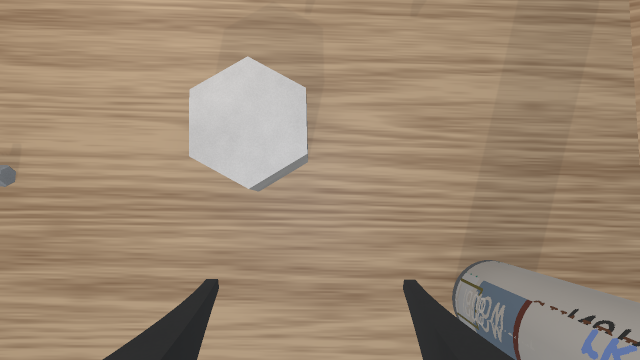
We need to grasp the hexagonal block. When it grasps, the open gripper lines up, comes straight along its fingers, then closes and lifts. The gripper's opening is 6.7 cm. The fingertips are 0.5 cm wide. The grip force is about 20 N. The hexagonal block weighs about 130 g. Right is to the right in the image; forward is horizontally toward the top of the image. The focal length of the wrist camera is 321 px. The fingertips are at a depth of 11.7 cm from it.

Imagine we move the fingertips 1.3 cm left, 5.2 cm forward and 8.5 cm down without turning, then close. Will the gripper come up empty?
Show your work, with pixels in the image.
Open fingertips: (238, 167) and (344, 168)
Their height above the table: 2.0 cm
Way in: a finger hits the hexagonal block at (231, 179).
Answer: Yes

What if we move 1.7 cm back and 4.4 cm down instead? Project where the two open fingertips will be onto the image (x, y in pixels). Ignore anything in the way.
(243, 297) and (379, 298)

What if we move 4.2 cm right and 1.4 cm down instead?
(331, 274) and (494, 274)

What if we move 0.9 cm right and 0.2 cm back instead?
(244, 288) and (428, 288)

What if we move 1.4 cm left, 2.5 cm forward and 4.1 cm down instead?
(216, 211) and (352, 212)

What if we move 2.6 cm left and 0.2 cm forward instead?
(146, 279) and (332, 279)
